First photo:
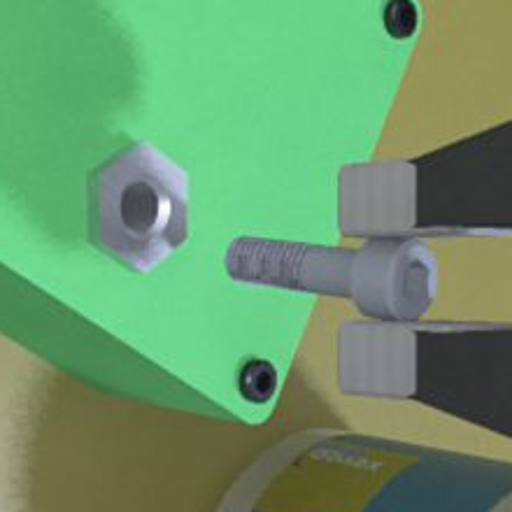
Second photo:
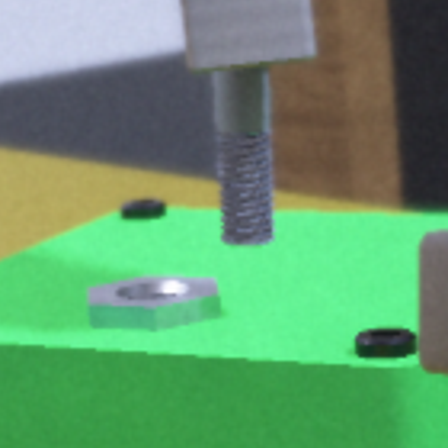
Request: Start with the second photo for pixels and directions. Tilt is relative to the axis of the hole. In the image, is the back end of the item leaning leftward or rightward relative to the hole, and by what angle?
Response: Rightward, 2°
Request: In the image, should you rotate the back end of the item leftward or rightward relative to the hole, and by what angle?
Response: Leftward, 2°
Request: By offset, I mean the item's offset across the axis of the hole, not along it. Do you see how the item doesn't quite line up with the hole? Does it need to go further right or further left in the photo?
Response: It needs to go further left.
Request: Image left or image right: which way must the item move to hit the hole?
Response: Image left
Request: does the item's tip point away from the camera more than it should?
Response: yes
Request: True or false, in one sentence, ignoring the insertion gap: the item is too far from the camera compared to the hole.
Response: False, it is not too far from the camera.
